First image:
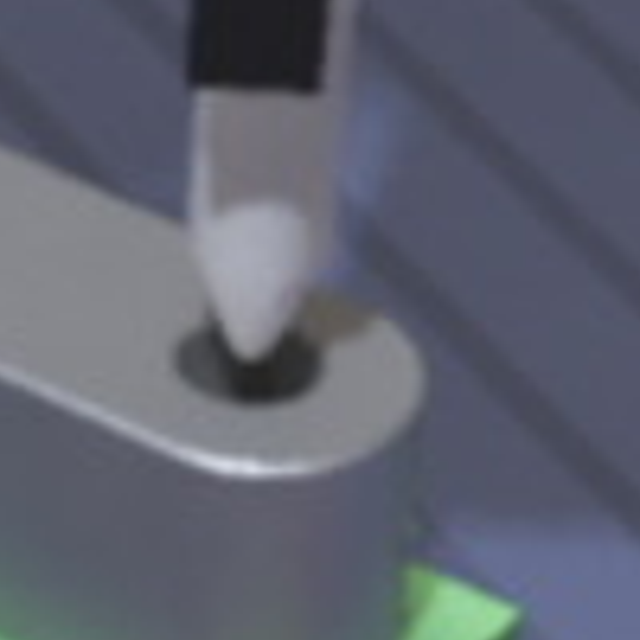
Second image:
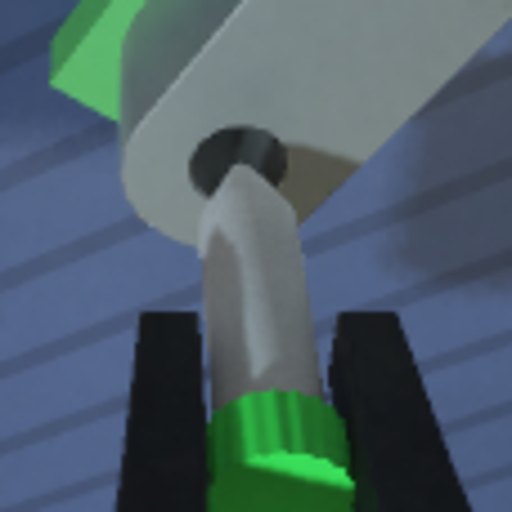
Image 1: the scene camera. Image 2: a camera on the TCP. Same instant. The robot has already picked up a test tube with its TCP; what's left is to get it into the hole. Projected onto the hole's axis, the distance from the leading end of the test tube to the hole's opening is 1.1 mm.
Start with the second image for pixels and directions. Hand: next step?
It's lined up and straight, so push it straight in.
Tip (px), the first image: (250, 347)
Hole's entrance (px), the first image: (249, 359)
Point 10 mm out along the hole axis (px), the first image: (258, 257)
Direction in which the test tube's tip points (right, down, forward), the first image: [-0.03, 0.82, 0.57]
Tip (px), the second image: (241, 172)
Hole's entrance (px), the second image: (239, 167)
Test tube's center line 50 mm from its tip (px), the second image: (278, 486)
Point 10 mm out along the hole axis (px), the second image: (245, 217)
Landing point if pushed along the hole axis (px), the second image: (240, 167)
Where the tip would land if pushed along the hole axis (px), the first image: (249, 358)
